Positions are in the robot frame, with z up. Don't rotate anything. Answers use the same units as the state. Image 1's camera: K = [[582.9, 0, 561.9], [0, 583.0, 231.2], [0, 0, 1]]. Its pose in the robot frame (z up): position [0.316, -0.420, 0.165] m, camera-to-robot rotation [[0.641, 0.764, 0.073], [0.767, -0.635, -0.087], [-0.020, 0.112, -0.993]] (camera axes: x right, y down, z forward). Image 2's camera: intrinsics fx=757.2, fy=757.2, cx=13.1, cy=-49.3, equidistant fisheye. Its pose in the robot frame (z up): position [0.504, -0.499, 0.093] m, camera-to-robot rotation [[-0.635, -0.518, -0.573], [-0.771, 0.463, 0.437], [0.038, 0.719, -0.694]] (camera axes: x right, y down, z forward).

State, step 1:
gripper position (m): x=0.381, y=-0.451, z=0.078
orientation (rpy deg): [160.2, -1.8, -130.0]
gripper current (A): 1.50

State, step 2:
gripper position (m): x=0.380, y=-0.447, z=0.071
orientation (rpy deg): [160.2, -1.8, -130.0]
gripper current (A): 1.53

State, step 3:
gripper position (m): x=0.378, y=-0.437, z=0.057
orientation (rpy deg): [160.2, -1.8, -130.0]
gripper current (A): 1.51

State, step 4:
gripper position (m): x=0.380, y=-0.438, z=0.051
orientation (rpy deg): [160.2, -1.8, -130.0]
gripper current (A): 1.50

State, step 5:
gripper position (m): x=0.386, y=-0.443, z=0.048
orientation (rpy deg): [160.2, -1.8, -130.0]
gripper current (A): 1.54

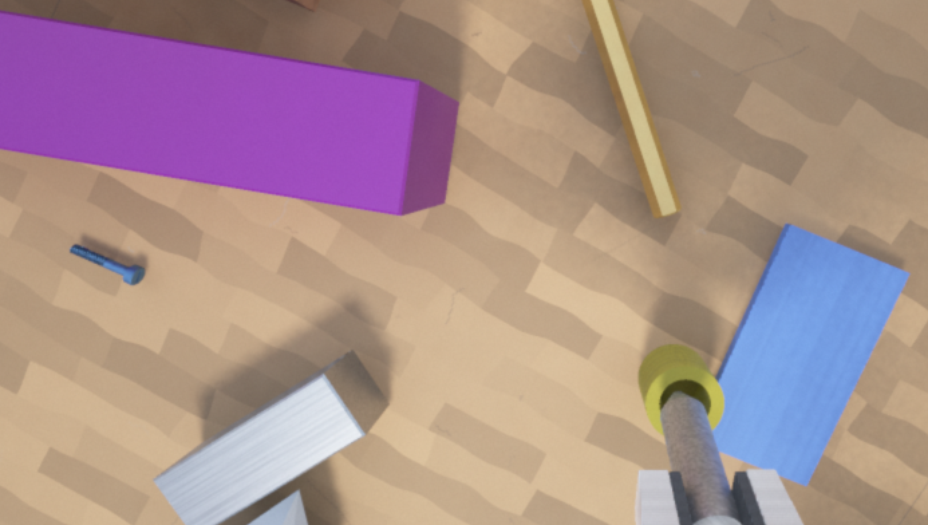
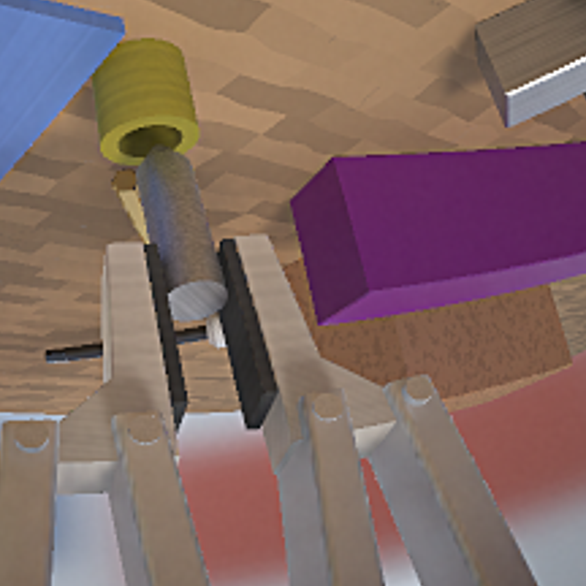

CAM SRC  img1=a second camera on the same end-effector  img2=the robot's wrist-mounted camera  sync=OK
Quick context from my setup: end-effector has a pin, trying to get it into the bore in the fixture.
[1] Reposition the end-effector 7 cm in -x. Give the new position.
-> x=0.316, y=-0.443, z=0.048
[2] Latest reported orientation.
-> [160.2, -1.8, -130.0]
